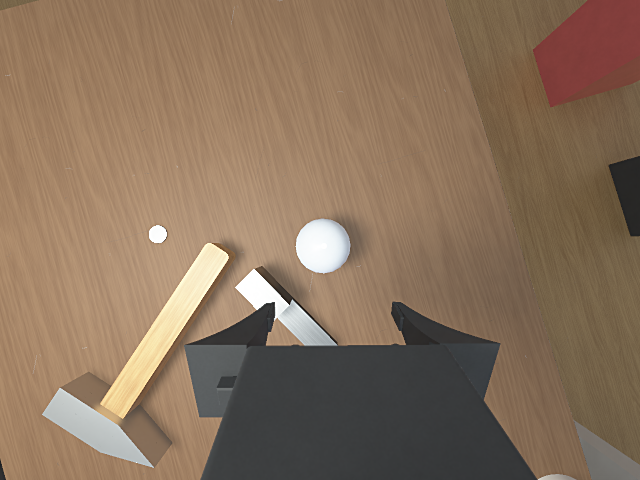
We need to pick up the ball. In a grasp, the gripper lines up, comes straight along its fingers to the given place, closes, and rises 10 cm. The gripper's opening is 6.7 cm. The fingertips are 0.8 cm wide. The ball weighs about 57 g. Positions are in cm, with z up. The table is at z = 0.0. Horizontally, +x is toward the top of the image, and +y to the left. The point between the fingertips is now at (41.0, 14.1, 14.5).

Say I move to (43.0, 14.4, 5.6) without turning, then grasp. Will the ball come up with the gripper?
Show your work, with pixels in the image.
Open fingertips: (287, 261) and (359, 261)
Their height above the table: 5.6 cm
Way in: clear.
Between the pads: nothing. They close 0.3 cm short of it.
Answer: No.

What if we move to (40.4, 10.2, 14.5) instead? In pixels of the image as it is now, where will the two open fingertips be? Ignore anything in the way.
(341, 317) and (456, 316)

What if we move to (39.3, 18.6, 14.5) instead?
(195, 336) and (313, 336)

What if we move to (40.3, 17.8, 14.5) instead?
(210, 319) and (327, 318)

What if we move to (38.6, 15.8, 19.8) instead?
(202, 413) and (388, 411)
